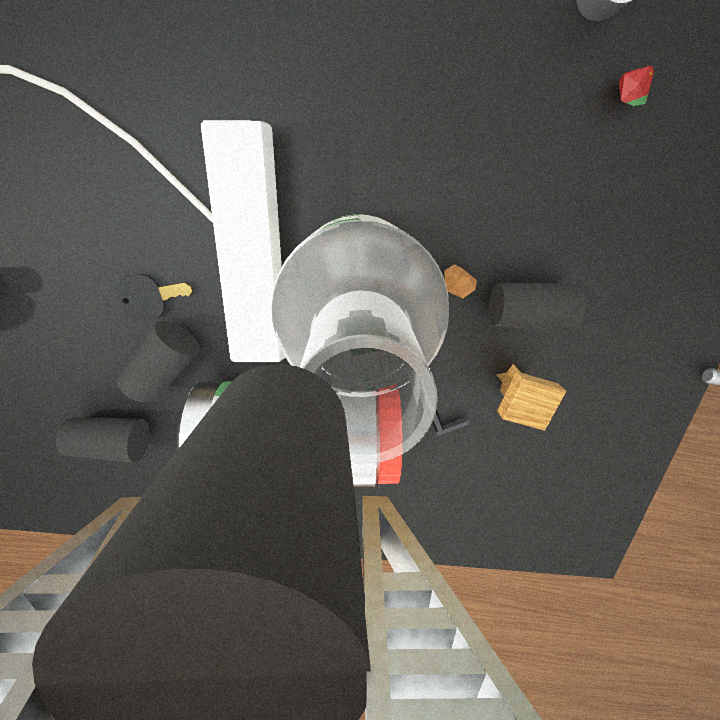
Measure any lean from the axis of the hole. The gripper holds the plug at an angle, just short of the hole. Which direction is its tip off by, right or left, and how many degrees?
Left, 2 degrees

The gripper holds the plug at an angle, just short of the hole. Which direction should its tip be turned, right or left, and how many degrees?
Right, 2 degrees

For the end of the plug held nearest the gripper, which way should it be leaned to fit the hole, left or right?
left

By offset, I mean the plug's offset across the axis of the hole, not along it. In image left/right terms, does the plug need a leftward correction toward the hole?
No

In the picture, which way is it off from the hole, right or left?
left

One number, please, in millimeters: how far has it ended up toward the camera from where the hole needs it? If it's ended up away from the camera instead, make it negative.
+1 mm
